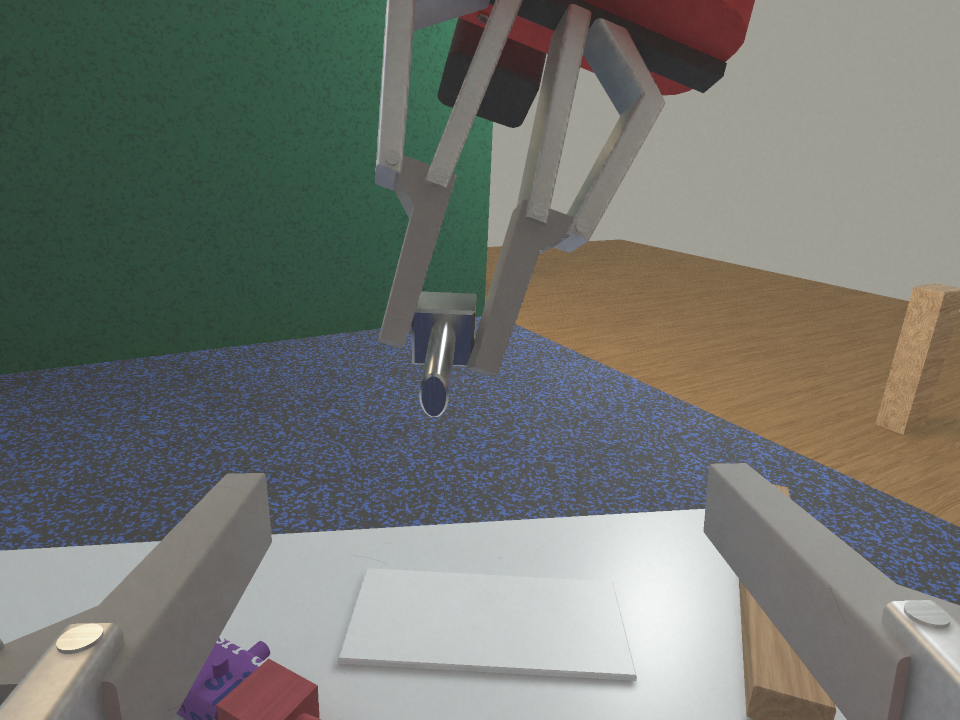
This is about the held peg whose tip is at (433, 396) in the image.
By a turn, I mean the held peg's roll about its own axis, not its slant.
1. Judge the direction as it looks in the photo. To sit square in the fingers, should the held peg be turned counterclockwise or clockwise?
clockwise
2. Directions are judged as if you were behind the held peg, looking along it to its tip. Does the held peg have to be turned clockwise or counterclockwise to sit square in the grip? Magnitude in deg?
counterclockwise, 18°
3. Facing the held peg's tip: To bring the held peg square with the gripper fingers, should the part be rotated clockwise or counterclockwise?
clockwise
